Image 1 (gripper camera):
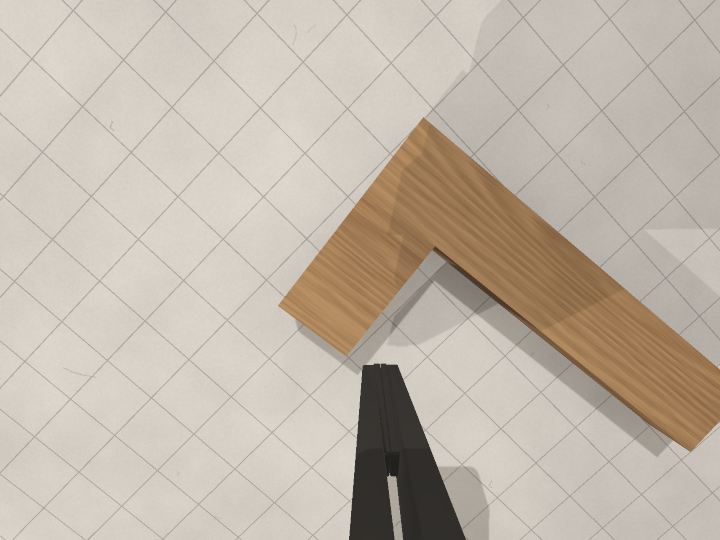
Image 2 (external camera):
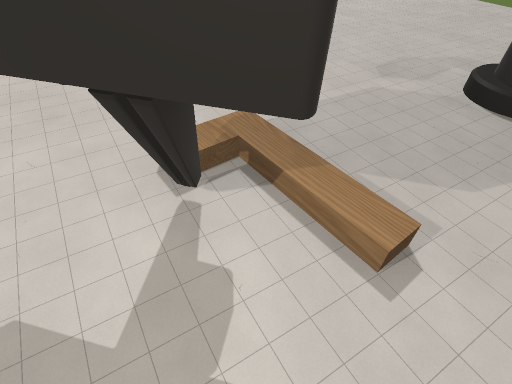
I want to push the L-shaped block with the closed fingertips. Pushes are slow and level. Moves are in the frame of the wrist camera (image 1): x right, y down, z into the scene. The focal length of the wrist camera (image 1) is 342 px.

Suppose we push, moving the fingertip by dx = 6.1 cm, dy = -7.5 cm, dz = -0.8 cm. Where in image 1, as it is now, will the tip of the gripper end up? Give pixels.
(562, 156)

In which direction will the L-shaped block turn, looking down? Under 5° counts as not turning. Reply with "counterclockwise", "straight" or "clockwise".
clockwise

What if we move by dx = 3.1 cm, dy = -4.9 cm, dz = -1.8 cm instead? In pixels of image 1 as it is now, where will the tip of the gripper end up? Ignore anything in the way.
(485, 231)

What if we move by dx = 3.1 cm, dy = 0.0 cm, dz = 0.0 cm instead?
(466, 373)

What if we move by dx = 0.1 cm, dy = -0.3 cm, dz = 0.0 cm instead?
(381, 364)
